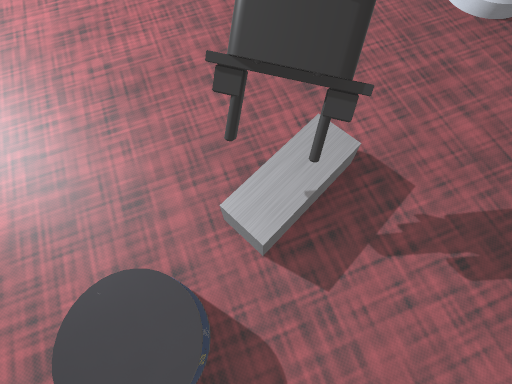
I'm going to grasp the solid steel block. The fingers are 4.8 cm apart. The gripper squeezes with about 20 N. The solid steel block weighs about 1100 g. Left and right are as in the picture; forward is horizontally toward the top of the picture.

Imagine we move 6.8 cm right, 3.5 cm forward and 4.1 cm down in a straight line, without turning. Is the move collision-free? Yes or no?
No
